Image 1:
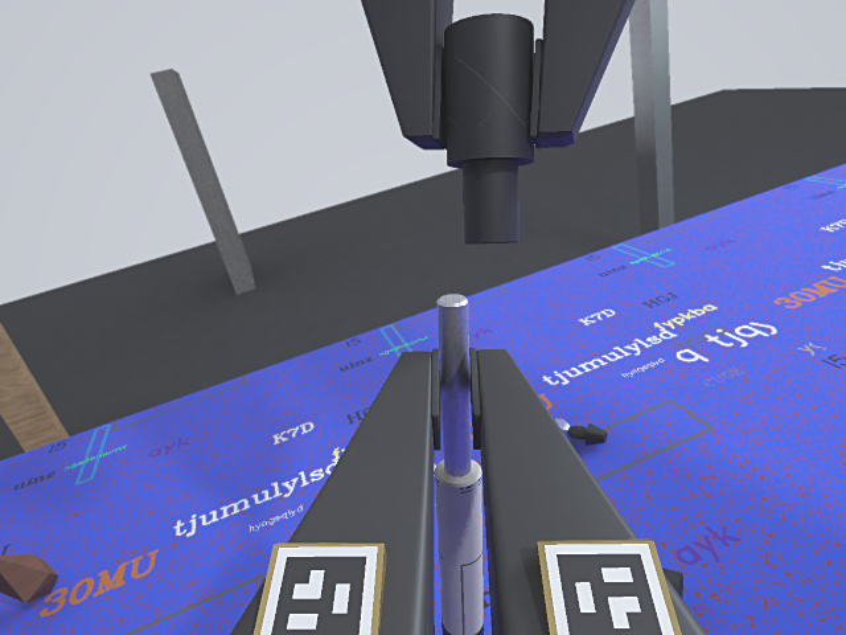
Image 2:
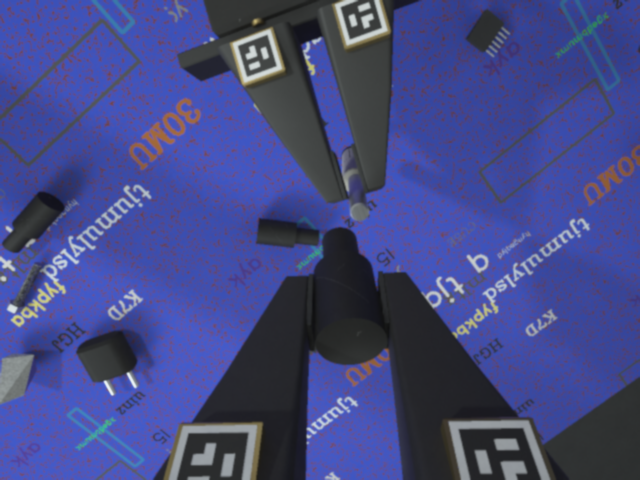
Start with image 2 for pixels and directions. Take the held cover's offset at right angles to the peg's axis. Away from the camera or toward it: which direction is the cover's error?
Away from the camera.
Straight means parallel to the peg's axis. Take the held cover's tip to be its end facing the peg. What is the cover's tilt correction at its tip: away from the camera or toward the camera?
The tip needs 15° away from the camera.
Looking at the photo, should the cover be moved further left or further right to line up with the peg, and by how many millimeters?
Further right, 7.9 mm
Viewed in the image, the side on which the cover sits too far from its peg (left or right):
Left
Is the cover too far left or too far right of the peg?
left
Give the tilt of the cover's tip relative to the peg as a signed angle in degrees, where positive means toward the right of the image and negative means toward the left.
-3°
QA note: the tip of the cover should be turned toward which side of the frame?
Right
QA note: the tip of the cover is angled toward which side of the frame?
Left
